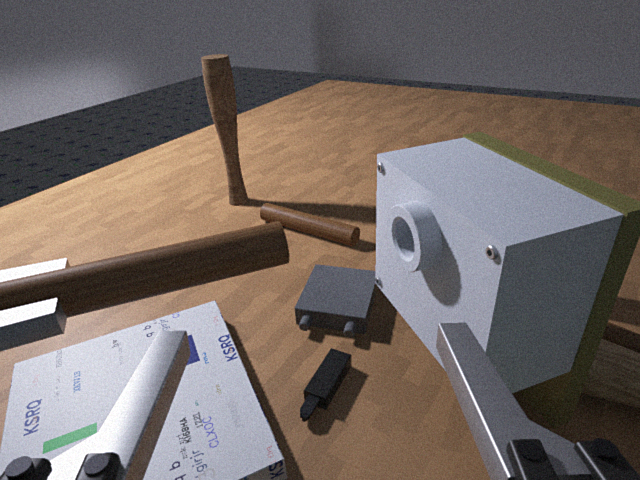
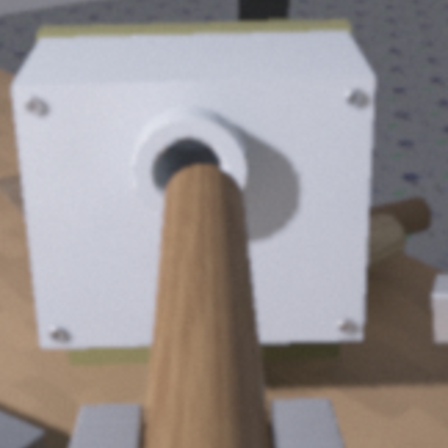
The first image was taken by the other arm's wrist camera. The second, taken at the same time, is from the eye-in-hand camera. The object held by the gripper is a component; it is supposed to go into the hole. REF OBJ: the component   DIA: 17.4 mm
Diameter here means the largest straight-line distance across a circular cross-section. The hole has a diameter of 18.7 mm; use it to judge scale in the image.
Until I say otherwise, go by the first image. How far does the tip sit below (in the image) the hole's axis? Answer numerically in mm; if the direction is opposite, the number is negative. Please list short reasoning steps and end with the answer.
Tip at (283, 242), hole at (402, 239)
Gap along the axis ≈ 56.5 mm
Pushed straight in, it lands at (408, 213)
Its miss has a component of 23.8 px up in the image
Scale that way ≈ 2.25 px/mm
Offset = 23.8 / 2.25 = 10.6 mm
Answer: -10.6
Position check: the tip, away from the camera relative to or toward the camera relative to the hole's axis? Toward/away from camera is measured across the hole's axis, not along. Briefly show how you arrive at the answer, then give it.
The first image: tip at (283, 242), hole at (402, 239)
The second image: tip at (204, 202), hole at (189, 172)
Let g be the gap along the axis, d the offset away from the first image's camera, and s the offset downward in the first image
s ≈ -10.6 mm
In the first image it looks 45.7 mm out along the axis: 0.9 g + 0.43 d + 0.01 s = 45.7
In the second image it looks 3.2 mm across the axis (right is positive): -0.8 d + 0.6 s = 3.2
Solving: g = 56.6 mm, d = -11.9 mm
Answer: Toward
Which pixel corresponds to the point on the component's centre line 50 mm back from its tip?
(152, 272)
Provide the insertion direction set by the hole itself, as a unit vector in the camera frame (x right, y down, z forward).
[0.94, -0.22, 0.26]
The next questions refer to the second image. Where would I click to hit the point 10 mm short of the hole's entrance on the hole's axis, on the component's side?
(189, 186)
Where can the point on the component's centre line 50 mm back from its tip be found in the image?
(205, 320)
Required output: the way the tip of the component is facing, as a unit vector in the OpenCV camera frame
[-0.02, -0.41, 0.91]
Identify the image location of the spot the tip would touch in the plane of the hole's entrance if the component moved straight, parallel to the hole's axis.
(202, 118)
